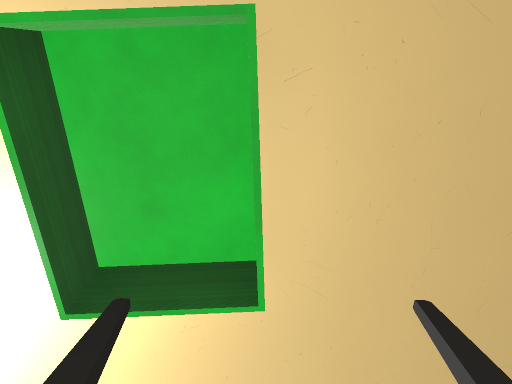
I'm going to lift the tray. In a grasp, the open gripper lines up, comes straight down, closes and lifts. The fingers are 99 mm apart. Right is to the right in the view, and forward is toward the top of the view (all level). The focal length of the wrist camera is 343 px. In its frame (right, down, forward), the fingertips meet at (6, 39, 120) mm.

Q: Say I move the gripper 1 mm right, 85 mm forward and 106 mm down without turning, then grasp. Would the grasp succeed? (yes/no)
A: yes

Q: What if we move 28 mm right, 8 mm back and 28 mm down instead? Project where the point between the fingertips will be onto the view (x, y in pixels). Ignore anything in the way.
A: (332, 273)

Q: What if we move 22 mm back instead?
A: (272, 350)

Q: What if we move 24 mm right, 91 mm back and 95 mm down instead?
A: (295, 315)

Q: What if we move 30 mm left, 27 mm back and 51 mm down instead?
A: (207, 279)
